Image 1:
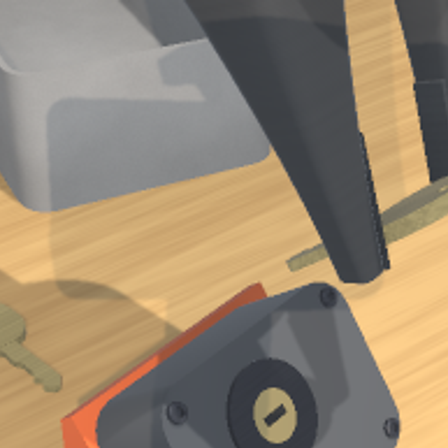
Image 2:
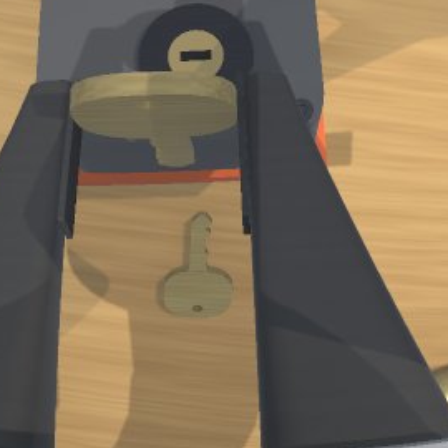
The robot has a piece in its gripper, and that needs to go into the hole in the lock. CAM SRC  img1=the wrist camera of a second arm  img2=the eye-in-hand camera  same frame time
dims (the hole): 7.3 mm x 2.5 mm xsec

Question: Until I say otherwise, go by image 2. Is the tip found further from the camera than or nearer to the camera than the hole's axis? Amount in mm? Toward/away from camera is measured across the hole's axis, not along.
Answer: nearer, 30.7 mm

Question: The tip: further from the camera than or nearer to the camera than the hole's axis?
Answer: nearer

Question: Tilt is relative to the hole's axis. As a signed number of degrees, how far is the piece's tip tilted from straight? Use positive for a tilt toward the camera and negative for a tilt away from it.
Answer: -3°

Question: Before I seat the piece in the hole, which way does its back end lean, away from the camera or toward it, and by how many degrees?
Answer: Toward the camera, by 3 degrees.

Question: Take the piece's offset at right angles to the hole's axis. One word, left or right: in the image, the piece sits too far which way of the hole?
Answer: left

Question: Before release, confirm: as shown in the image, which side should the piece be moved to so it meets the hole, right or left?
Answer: Right
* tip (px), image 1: (291, 264)
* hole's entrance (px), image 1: (275, 415)
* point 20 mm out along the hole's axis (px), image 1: (333, 404)
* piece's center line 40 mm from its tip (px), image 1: (430, 204)
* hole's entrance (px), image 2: (195, 55)
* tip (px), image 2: (177, 160)
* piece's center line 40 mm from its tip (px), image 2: (153, 104)
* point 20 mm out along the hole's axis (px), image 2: (188, 20)
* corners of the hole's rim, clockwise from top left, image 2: (180, 51), (211, 49), (211, 59), (180, 61)
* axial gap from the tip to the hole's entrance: 24.8 mm
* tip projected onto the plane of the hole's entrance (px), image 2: (187, 189)
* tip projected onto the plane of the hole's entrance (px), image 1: (219, 289)

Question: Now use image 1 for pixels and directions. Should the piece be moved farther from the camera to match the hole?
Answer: Yes

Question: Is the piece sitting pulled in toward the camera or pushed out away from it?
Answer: Pulled in toward the camera, 6.9 mm.
